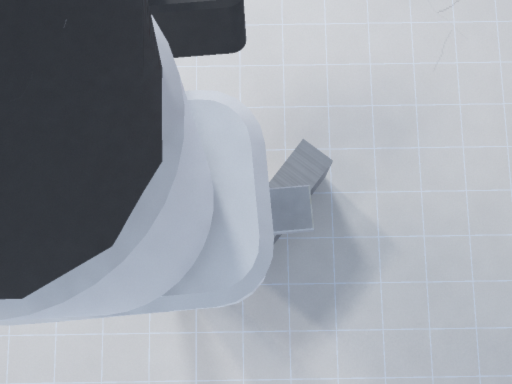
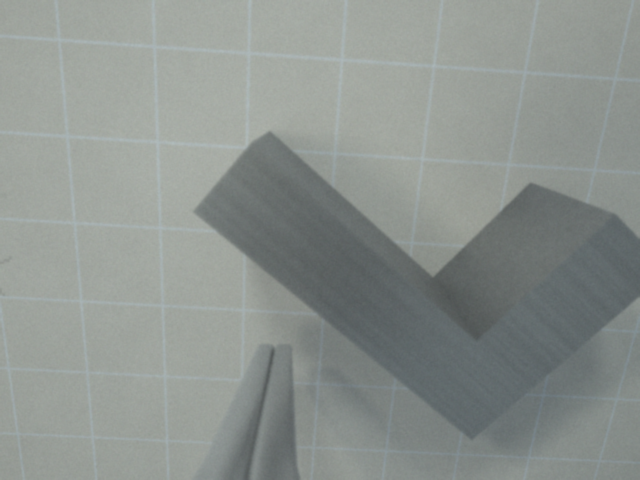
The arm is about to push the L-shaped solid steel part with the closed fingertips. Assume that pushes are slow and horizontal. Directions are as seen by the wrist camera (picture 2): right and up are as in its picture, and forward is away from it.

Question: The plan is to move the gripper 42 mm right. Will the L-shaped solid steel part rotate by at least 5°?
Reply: Yes
